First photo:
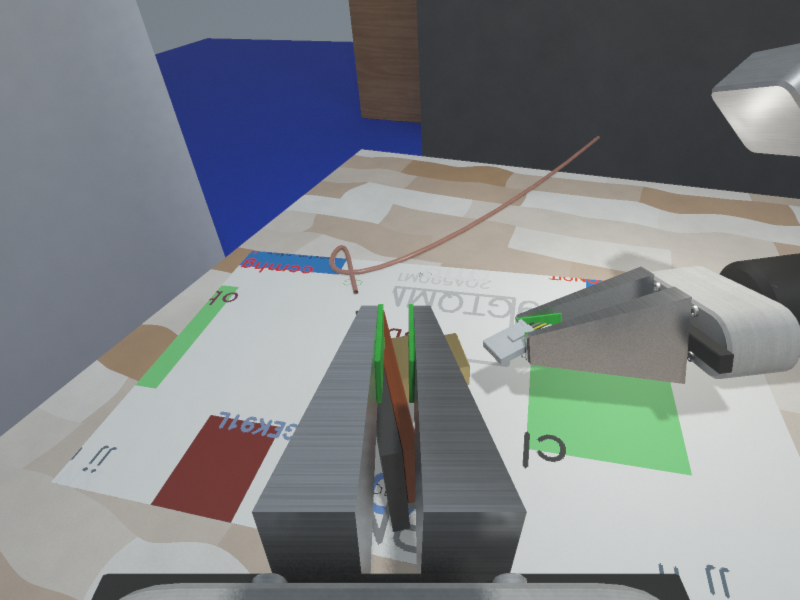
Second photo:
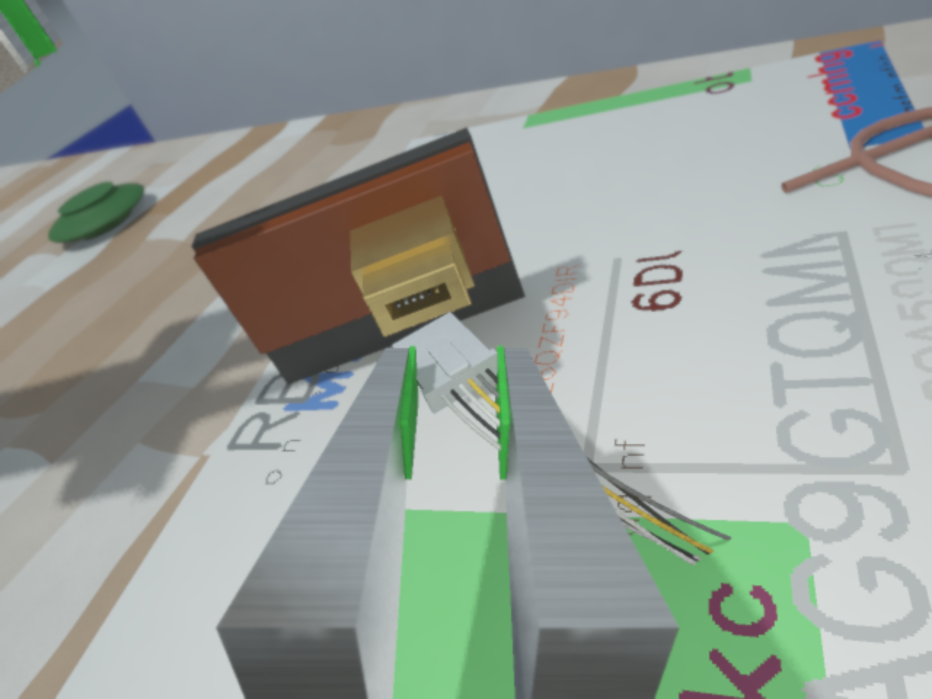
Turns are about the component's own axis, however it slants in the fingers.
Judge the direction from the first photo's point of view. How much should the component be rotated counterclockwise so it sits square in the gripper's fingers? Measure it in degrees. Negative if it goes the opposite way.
22
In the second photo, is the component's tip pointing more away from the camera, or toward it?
away
